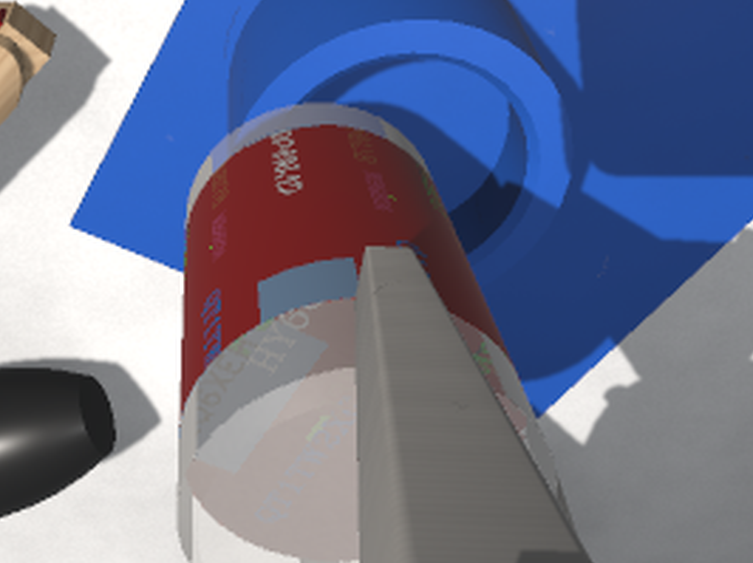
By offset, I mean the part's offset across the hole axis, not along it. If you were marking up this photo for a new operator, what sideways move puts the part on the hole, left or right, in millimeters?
Right, 13.9 mm
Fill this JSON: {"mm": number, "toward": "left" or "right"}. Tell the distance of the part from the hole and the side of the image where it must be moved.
{"mm": 13.9, "toward": "right"}
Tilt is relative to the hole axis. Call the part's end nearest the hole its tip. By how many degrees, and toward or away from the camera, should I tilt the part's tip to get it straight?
6 degrees, toward the camera.
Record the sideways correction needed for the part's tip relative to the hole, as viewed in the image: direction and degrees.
Right, 2°
